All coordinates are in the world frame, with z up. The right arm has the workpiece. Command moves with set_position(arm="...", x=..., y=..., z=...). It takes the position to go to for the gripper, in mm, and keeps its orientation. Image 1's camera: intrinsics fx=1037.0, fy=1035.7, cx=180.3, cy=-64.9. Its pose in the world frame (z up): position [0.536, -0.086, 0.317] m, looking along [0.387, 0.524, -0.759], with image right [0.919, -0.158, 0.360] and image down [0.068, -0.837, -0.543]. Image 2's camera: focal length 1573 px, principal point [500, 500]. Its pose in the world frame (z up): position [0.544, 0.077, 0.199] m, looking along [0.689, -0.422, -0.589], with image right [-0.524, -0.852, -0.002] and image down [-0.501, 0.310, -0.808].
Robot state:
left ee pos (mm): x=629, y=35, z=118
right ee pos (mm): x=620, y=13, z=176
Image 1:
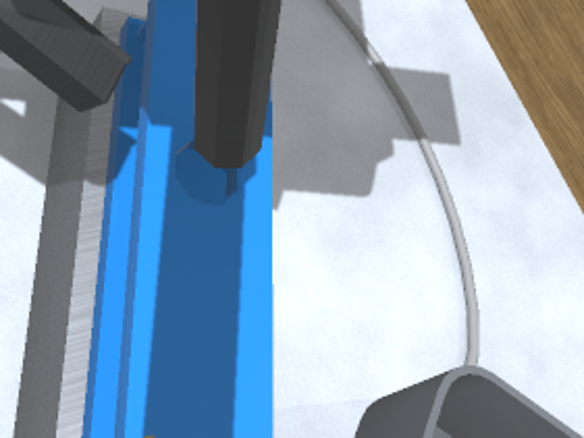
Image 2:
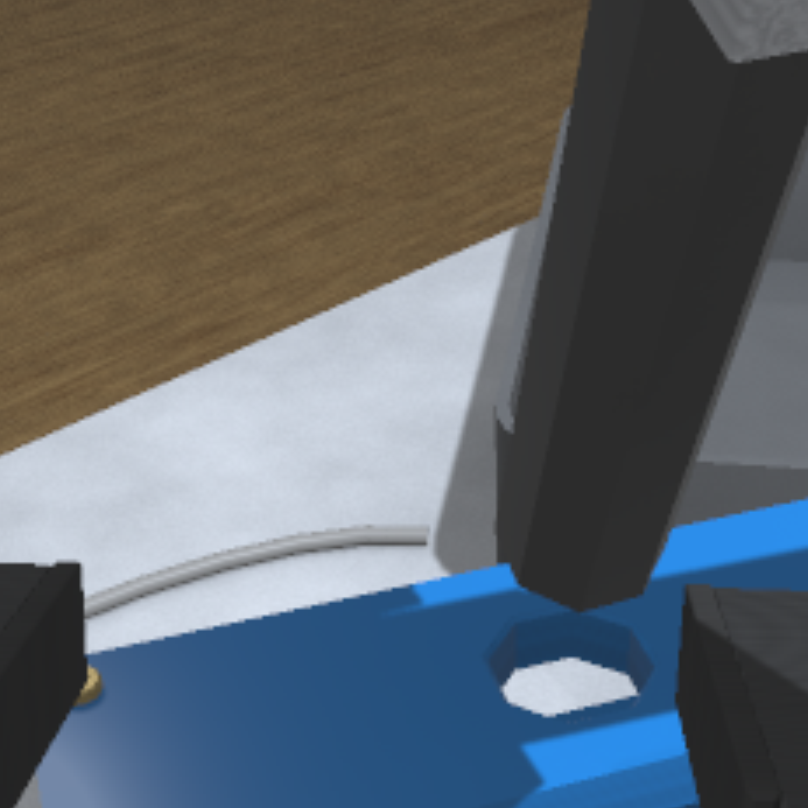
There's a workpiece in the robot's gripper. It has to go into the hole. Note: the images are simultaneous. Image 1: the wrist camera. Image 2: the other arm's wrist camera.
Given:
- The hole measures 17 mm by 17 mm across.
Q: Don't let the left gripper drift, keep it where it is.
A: set_position(arm="left", x=629, y=35, z=118)

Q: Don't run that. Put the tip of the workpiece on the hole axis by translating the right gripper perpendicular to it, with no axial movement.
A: set_position(arm="right", x=622, y=12, z=176)
